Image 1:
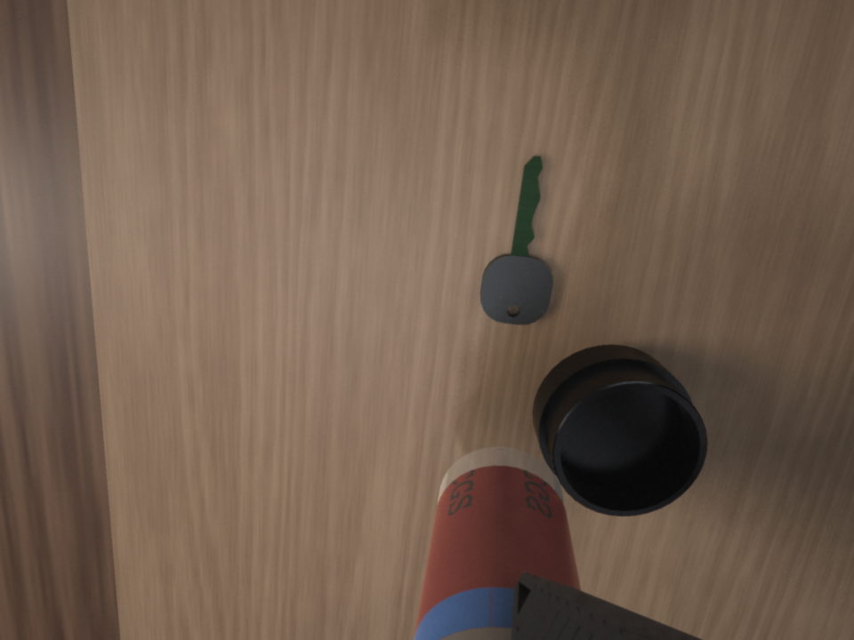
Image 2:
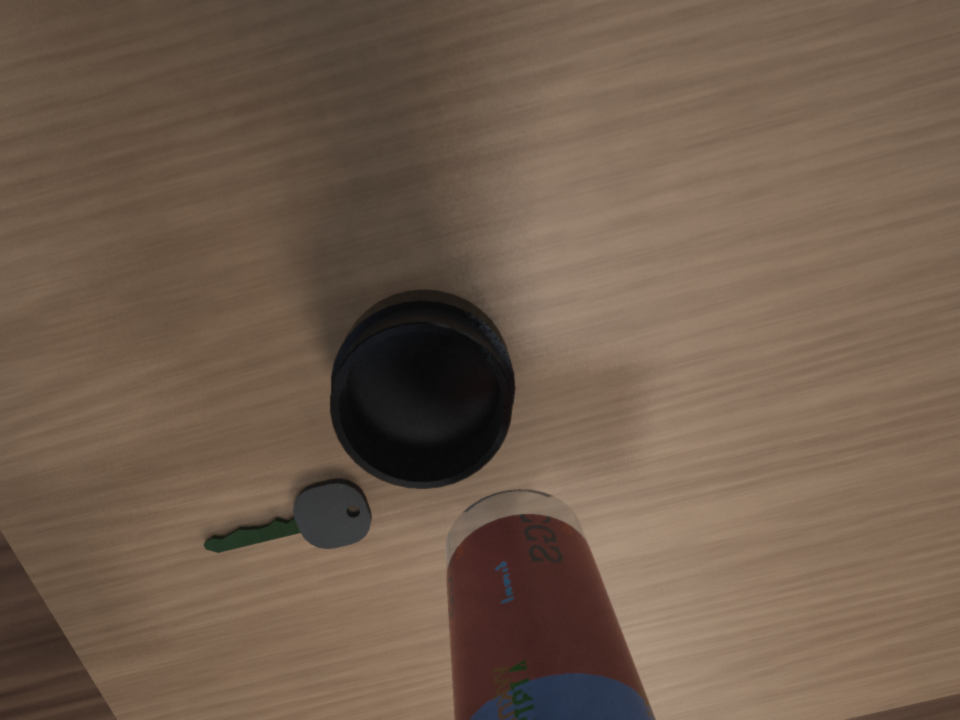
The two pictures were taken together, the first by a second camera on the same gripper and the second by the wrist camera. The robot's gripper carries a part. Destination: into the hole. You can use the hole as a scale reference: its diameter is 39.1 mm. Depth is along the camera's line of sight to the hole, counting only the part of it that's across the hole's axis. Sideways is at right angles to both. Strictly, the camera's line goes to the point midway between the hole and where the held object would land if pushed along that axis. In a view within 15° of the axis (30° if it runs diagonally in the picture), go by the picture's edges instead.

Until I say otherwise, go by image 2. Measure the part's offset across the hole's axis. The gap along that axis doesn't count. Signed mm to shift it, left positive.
19.9 mm
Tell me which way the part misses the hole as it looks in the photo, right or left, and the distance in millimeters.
Right, 19.9 millimeters
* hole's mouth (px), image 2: [421, 410]
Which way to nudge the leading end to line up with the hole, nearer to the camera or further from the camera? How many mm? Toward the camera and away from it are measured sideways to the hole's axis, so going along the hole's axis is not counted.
32.8 mm nearer
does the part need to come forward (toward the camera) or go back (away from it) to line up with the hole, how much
forward, 32.8 mm
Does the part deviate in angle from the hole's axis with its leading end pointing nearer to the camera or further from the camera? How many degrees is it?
4.6° nearer
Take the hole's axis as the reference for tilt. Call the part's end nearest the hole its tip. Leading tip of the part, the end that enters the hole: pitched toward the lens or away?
Toward the lens
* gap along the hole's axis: 8.6 mm
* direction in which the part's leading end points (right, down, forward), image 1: [0.13, -0.29, 0.95]
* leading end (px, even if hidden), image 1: [500, 496]
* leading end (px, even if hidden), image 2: [513, 541]
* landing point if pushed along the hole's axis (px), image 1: [497, 479]
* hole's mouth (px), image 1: [629, 452]
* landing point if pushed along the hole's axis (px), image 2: [510, 521]
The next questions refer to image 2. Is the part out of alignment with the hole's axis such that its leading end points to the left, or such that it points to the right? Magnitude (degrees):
2.2° left
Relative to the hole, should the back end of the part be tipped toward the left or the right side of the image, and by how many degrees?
Toward the left side, 2.2 degrees
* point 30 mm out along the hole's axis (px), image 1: [671, 519]
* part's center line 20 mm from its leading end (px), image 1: [500, 546]
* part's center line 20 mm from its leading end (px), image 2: [527, 604]
